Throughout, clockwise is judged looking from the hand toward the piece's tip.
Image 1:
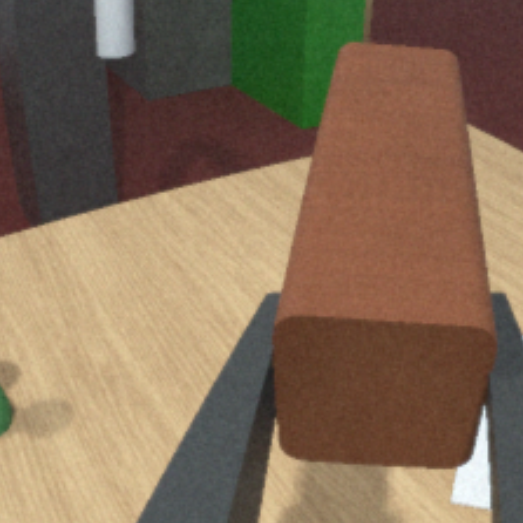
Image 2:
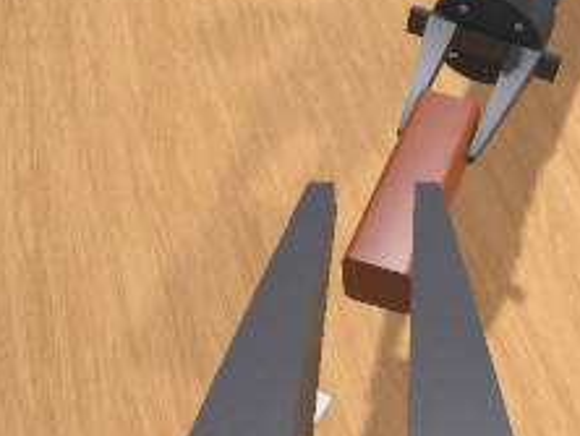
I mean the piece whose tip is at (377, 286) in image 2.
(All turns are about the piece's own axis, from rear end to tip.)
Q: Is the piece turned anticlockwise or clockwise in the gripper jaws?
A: clockwise
